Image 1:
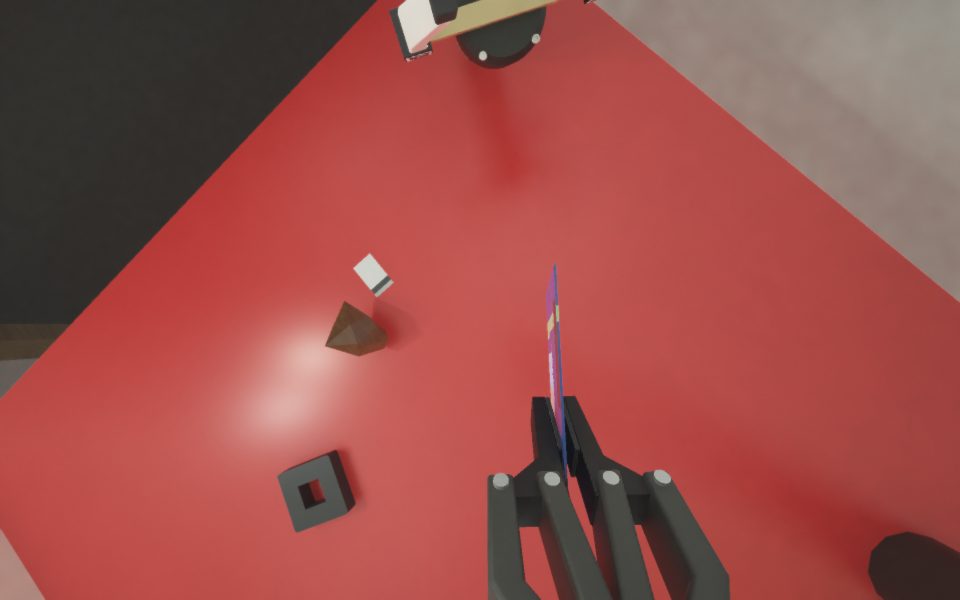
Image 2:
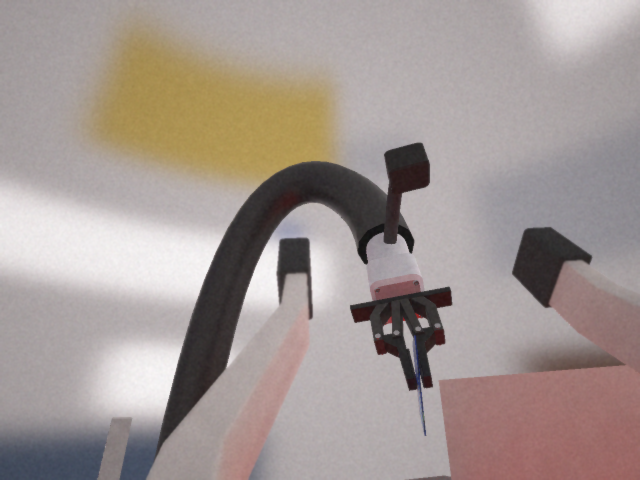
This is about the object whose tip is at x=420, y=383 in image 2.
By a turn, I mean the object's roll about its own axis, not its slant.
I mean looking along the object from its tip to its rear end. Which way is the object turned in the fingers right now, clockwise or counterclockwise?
Clockwise
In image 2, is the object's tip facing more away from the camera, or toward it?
Toward
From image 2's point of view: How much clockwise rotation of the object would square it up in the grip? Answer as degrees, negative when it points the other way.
-8
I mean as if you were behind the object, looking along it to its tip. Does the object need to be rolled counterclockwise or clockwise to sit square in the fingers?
Clockwise
